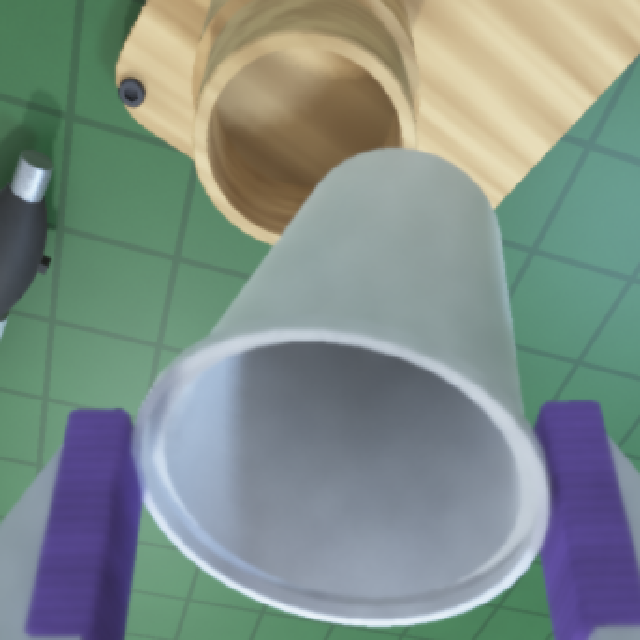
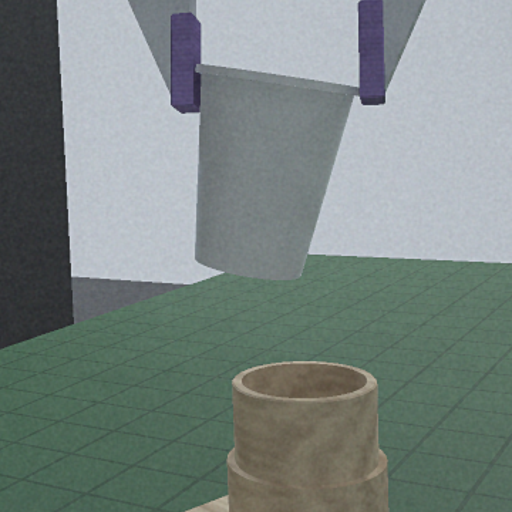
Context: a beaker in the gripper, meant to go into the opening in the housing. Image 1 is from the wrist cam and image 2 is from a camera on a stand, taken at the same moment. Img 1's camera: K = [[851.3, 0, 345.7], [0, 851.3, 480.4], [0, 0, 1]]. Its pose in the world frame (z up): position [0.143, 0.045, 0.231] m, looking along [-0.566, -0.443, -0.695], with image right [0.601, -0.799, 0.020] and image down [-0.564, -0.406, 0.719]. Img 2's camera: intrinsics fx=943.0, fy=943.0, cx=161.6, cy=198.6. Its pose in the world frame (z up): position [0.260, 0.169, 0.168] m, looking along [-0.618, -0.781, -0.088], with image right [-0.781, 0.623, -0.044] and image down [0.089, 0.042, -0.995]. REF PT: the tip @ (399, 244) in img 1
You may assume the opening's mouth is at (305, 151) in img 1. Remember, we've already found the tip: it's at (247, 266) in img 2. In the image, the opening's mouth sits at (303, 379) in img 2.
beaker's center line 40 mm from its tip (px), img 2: (273, 105)

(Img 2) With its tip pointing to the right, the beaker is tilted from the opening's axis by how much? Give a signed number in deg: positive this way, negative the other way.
-11.1

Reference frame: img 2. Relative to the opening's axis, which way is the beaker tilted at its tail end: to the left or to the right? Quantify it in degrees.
right, 11.1 degrees
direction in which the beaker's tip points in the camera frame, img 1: [0.17, -0.71, 0.68]

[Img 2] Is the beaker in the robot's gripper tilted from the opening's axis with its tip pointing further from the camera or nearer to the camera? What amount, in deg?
further, 1.4 degrees
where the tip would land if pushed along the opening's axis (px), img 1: (387, 149)
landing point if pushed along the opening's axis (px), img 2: (251, 378)
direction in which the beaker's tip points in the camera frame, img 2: [-0.15, 0.98, 0.13]
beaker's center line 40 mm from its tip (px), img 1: (347, 451)
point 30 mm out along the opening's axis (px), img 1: (302, 254)

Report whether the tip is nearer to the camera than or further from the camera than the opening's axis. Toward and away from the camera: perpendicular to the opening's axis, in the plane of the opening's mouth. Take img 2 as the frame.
further

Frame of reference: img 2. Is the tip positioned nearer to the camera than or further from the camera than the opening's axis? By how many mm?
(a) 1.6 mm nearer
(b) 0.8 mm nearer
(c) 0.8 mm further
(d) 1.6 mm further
d

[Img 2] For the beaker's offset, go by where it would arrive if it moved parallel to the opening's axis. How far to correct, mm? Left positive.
-12.8 mm

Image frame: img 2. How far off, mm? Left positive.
12.8 mm
